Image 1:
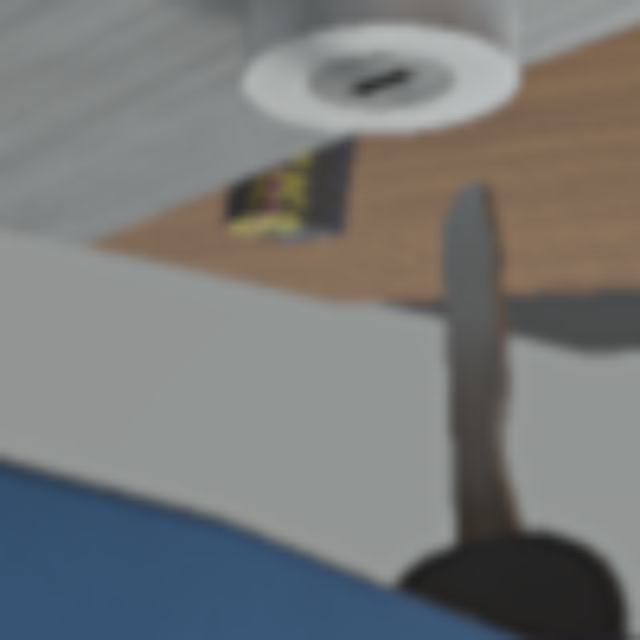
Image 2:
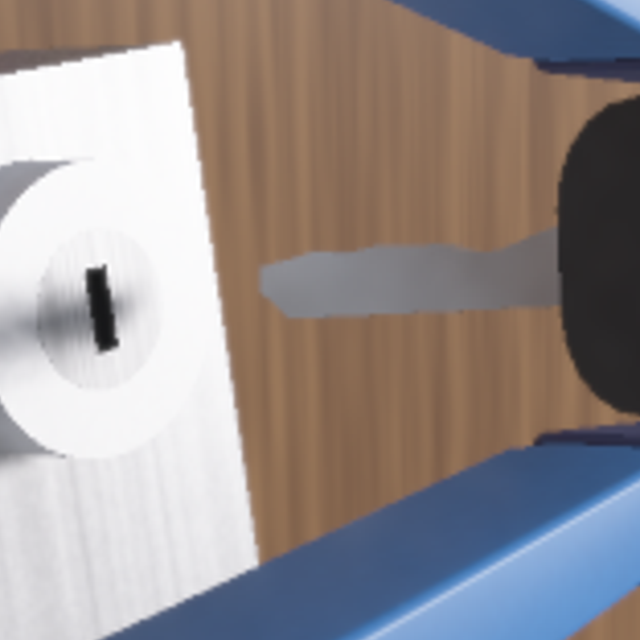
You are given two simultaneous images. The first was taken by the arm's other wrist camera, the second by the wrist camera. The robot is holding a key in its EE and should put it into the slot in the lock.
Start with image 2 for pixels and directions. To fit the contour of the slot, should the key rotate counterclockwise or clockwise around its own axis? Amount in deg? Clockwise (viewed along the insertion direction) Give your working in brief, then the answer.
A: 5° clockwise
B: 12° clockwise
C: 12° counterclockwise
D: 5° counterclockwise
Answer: Across its tip, its midline runs from (269,267) to (270,291)
Matched to the slot, that would run from (267,267) to (272,291)
So it's rolled about 12° clockwise
Answer: C
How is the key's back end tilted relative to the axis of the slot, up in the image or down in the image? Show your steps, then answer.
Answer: Tip at (270,279)
30 mm back along its center line: (559,262)
If it were straight, that would be at (578,285)
The difference has a component of 23.0 px up in the image
At about 14.12 px/mm, that's 23.0 / 14.12 = 1.6 mm
Its back end leans asin(1.6 / 30) = 3° that way, so its tip points down in the image
Answer: up
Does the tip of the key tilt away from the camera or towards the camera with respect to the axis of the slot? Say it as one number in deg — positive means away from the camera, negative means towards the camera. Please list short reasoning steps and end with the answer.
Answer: If it were straight, the key would be seen about 46° from end-on
It's seen about 42° from end-on
Its back end leans 46 - 42 = 4° towards the camera, so its tip points away from the camera
Answer: +4
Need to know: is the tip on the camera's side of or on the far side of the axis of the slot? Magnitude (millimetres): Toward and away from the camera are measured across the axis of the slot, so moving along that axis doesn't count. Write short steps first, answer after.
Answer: Image 2: tip at (270,279), slot at (101,309)
Image 1: tip at (476,186), slot at (381,82)
Let g be the gap along the axis, d the offset away from image 2's camera, and s the offset downward in image 2
s ≈ -2.6 mm
In image 2 it looks 12.4 mm out along the axis: 0.67 g + 0.74 d + 0.01 s = 12.4
In image 1 it looks 9.0 mm out along the axis: 0.92 g + 0.33 d + 0.2 s = 9.0
Solving: g = 6.4 mm, d = 11.0 mm
Answer: far side, 11.0 mm
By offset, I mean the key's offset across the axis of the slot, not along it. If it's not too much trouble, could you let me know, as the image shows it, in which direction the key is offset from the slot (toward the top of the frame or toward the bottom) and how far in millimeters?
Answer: Toward the top of the frame, 2.6 mm
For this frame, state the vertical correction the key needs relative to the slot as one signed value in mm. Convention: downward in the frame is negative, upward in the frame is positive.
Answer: -2.6 mm
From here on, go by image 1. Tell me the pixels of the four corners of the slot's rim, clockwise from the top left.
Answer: (343,90), (399,67), (418,74), (363,97)
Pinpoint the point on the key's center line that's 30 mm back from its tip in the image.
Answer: (493,527)
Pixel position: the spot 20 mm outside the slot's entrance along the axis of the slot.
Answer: (385,315)
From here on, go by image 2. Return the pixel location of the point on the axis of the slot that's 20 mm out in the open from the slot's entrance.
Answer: (298,315)
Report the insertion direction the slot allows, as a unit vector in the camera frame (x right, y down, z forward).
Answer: [-0.87, -0.01, 0.50]
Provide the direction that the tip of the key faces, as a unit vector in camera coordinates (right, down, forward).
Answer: [-0.83, 0.05, 0.56]
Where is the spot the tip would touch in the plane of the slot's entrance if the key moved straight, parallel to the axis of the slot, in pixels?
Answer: (209,278)
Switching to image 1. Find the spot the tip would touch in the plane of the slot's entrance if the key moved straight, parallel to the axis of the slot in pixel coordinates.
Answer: (474,116)
